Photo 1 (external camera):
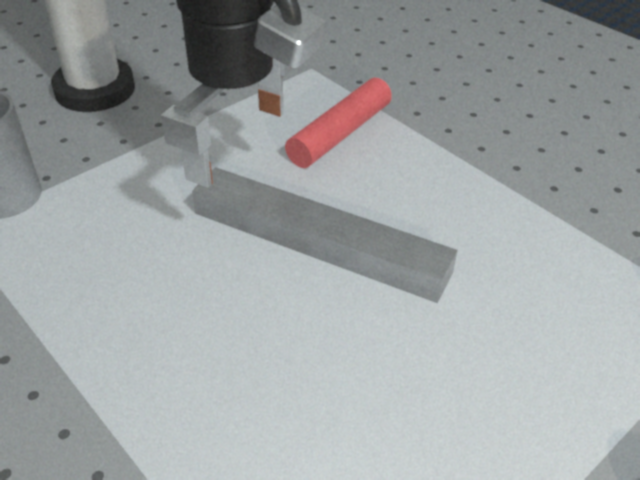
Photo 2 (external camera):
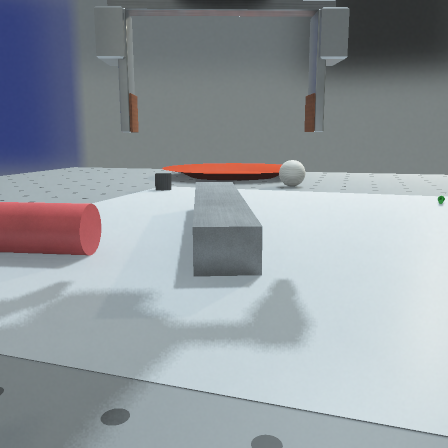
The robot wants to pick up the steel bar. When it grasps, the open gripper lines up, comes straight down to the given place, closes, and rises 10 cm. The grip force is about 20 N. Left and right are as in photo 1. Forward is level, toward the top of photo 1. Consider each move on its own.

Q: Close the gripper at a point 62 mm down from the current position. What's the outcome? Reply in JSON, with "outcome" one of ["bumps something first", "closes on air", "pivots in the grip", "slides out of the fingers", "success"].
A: {"outcome": "pivots in the grip"}

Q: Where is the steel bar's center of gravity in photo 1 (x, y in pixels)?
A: (319, 230)

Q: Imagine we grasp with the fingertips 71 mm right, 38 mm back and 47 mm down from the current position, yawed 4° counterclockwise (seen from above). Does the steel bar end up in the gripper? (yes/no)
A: no
